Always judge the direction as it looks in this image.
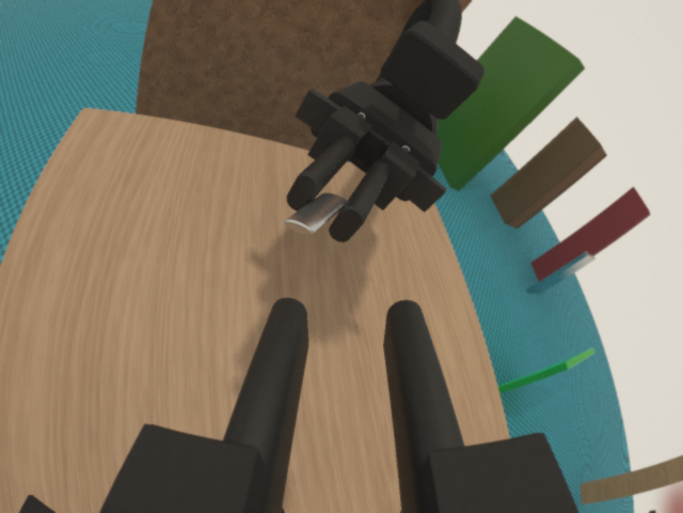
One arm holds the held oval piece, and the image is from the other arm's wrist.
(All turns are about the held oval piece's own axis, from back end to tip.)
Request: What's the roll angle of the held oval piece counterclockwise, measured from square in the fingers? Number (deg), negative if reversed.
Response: 30
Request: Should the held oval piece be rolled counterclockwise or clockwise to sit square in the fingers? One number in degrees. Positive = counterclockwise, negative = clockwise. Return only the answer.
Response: -30
